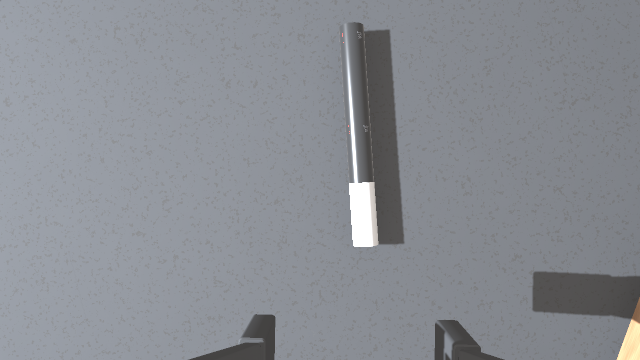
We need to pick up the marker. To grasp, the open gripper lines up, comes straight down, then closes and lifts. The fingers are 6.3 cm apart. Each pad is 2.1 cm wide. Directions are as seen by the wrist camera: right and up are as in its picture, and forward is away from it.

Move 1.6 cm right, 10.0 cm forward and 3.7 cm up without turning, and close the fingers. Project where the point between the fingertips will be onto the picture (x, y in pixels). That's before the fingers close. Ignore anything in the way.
(365, 225)

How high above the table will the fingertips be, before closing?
0.6 cm

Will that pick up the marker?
Yes.

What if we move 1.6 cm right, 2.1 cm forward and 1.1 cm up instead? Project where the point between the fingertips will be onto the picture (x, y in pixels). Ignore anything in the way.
(385, 302)

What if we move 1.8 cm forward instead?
(350, 330)

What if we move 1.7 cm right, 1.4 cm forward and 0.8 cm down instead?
(391, 352)
